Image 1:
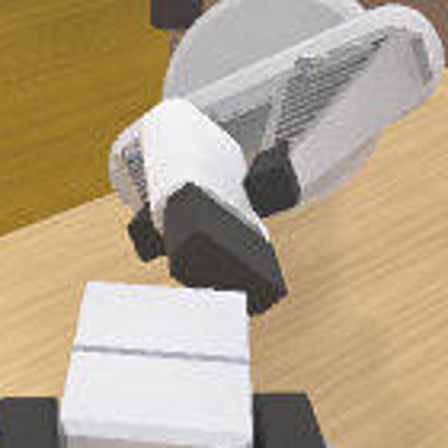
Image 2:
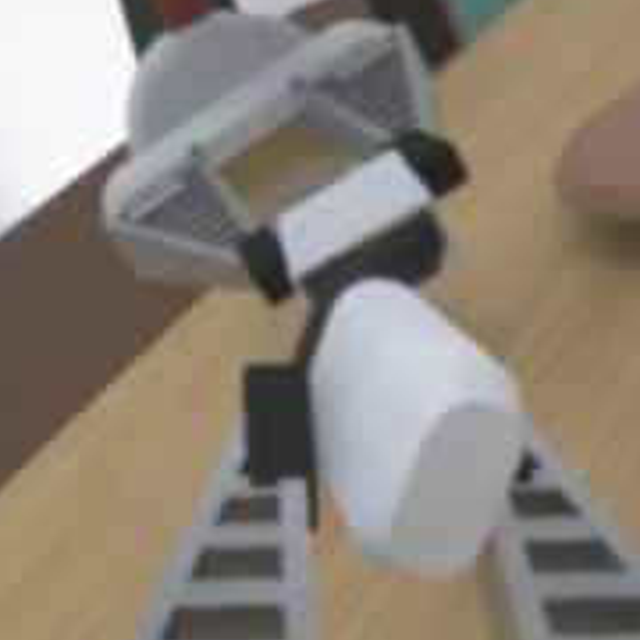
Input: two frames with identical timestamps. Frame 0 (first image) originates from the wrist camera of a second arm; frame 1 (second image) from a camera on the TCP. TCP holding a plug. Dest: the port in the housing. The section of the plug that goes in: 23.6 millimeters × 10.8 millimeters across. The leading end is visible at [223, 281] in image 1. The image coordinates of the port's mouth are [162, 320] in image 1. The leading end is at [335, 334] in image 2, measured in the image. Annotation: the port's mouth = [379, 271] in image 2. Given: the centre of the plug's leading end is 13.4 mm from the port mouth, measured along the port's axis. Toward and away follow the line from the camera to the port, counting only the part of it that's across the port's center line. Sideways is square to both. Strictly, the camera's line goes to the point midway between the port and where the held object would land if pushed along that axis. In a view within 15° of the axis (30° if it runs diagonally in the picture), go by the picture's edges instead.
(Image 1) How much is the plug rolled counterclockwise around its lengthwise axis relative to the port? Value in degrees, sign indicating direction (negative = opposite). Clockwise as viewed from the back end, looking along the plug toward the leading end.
+39
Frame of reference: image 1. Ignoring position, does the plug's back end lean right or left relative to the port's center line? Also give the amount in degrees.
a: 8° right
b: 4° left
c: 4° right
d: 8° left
d
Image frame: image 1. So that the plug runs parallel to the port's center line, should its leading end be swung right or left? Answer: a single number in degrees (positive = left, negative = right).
+8
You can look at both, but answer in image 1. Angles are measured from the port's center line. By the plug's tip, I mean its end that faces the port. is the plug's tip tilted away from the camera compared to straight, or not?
yes
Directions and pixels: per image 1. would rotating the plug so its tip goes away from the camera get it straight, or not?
no
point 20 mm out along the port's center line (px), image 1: [167, 257]
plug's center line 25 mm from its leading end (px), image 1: [205, 205]
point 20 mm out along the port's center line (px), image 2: [402, 318]
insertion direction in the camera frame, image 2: [-0.04, -0.43, 0.90]
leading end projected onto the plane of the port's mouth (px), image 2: [325, 302]
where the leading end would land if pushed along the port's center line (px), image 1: [223, 325]
